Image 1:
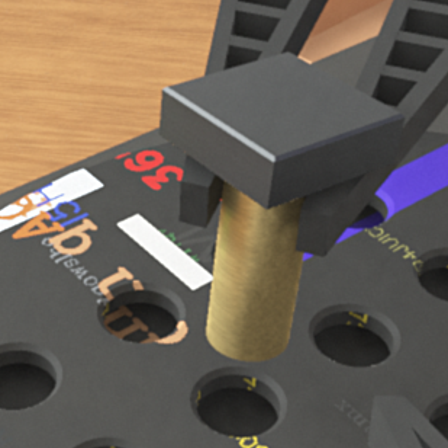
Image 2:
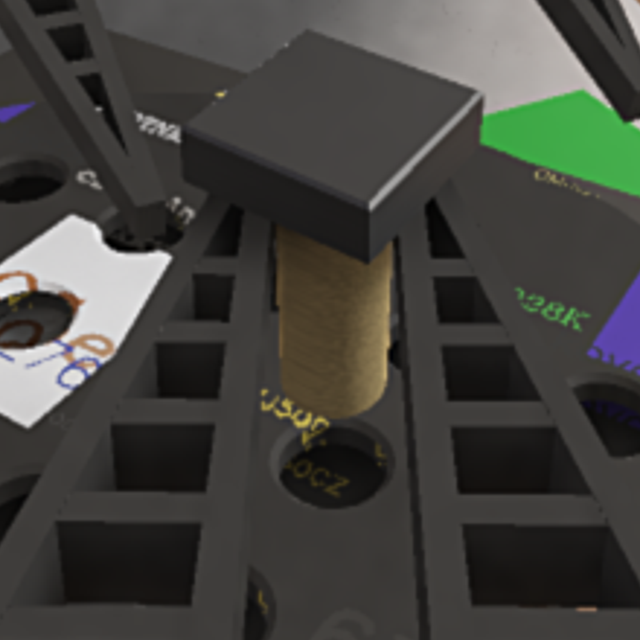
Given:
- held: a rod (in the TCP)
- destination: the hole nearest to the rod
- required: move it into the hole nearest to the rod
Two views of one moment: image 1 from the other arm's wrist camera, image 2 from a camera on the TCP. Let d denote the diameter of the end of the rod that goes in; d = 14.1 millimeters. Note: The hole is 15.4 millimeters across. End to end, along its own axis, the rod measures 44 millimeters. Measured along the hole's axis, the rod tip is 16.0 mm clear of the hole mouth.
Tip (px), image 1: (247, 334)
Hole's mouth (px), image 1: (238, 401)
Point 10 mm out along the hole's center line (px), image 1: (243, 362)
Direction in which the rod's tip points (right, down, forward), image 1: [-0.03, 0.78, 0.62]
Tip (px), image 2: (333, 376)
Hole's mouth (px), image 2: (332, 460)
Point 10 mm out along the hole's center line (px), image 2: (333, 405)
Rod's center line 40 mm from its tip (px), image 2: (335, 135)
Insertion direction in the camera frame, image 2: [-0.01, 0.89, 0.46]
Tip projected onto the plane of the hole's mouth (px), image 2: (332, 464)
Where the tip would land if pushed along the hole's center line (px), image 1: (239, 398)

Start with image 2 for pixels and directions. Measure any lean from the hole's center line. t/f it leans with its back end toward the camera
true

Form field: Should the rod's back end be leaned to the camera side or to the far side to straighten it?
The back end should be leaned 5.9° to the far side.

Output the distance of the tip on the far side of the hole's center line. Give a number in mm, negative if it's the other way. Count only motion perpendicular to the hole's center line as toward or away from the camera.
-0.9

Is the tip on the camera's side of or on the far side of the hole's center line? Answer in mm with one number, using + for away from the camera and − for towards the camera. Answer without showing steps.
-0.9
